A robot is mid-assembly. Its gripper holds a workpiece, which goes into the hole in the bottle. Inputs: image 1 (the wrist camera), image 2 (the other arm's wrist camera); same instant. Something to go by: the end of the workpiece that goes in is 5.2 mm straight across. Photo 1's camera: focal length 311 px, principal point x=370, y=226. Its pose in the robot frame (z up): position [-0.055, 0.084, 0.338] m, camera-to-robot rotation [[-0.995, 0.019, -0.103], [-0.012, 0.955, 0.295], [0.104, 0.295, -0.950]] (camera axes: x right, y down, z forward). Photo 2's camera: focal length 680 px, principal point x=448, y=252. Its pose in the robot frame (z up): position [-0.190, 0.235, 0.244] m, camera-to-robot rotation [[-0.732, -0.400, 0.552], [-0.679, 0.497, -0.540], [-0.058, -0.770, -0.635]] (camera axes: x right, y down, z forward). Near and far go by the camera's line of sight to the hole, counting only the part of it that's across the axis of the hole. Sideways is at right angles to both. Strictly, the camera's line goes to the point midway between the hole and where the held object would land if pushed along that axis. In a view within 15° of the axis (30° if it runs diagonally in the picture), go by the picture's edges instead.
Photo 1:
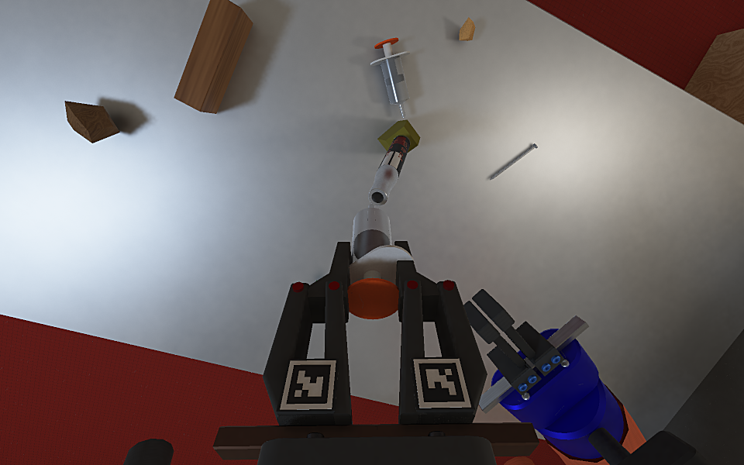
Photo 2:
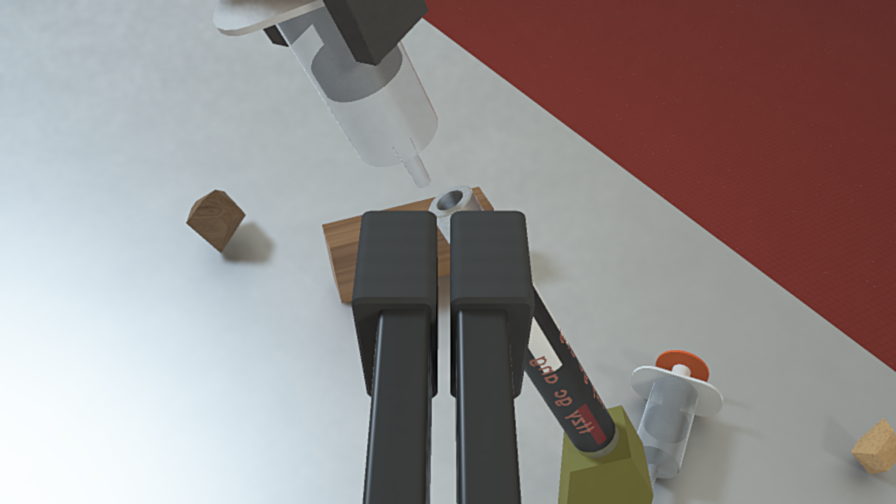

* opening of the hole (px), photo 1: x=377, y=197
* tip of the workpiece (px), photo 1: x=371, y=206
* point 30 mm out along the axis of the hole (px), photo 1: x=367, y=220
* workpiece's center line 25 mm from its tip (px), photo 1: x=371, y=229
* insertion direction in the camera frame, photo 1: [0.22, -0.53, 0.82]
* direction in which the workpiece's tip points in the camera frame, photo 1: [-0.01, -0.60, 0.80]
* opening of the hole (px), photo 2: x=449, y=200
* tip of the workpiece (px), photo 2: x=423, y=182
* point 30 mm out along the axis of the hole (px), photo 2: x=394, y=111
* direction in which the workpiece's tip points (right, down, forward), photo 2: [0.34, 0.59, 0.73]
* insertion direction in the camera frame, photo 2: [0.46, 0.70, 0.55]
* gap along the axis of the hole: 8.5 mm
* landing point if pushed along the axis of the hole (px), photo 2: x=438, y=205
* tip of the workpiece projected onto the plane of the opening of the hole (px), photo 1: x=374, y=200

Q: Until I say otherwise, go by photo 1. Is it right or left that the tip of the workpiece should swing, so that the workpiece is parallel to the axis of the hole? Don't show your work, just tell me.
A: right

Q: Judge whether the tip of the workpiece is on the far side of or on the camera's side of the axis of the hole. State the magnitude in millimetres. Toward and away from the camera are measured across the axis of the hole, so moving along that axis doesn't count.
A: 3.3 mm to the far side

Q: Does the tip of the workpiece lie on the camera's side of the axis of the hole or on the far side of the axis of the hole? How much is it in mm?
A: 3.3 mm to the far side
